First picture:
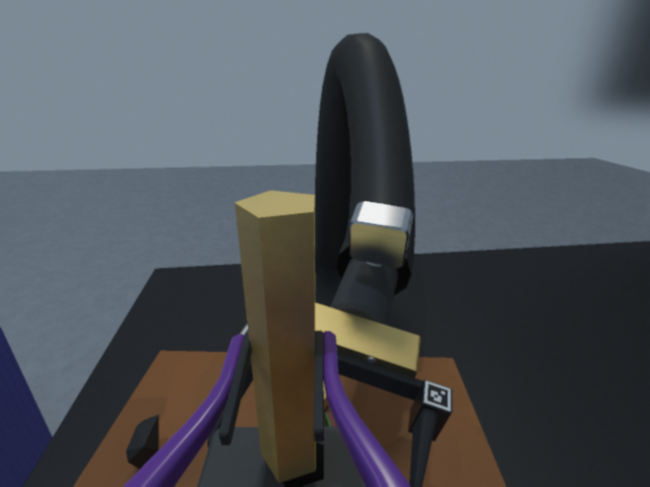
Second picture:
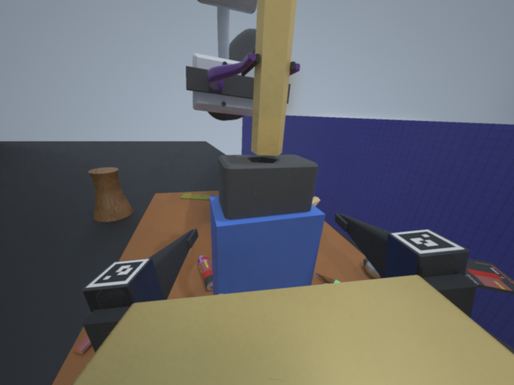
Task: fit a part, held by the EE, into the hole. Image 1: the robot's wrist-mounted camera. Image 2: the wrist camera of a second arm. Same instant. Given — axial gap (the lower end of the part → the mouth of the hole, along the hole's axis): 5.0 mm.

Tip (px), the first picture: (291, 453)
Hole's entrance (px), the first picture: (299, 461)
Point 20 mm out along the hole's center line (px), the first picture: (298, 426)
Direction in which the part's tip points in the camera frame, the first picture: [-0.01, 0.91, 0.42]
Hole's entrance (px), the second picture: (262, 159)
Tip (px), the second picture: (266, 152)
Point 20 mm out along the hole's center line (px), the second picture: (264, 130)
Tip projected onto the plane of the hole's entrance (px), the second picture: (266, 159)
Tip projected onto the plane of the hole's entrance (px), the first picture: (291, 461)

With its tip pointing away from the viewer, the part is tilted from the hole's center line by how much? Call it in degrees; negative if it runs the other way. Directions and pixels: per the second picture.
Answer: 0

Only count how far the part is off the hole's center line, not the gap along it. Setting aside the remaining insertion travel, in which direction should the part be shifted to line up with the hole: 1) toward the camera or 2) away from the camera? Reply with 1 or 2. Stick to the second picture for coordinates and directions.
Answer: 1

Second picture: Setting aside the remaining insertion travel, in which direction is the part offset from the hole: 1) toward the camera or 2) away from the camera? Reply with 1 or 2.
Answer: 2

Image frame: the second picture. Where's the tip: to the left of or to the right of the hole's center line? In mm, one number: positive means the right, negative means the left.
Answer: 2.9

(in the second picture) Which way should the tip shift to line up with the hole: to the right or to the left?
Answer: Left
